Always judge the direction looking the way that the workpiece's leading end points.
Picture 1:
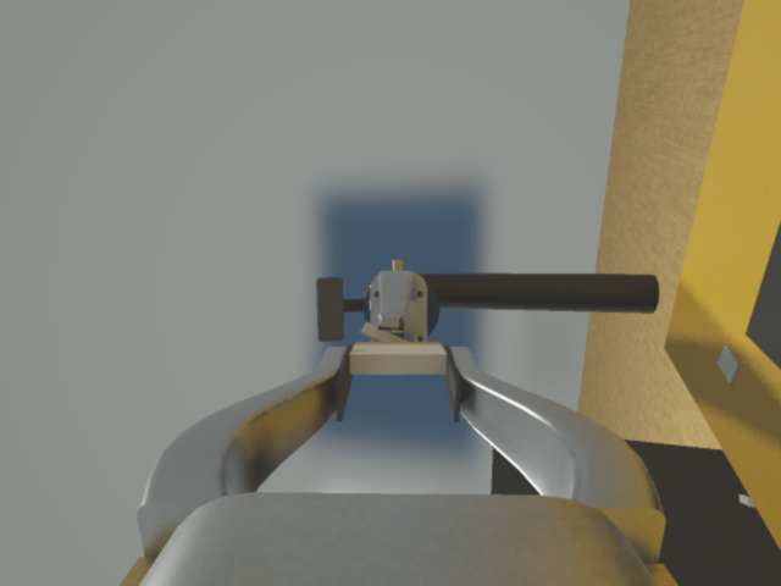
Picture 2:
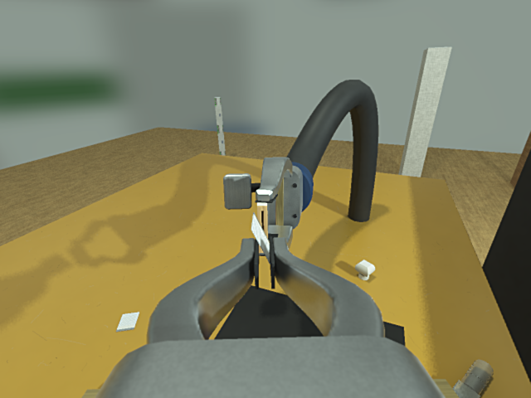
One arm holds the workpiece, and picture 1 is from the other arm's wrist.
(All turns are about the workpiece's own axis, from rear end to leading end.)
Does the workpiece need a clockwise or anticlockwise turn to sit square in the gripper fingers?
clockwise
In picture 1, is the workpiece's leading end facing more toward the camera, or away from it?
toward
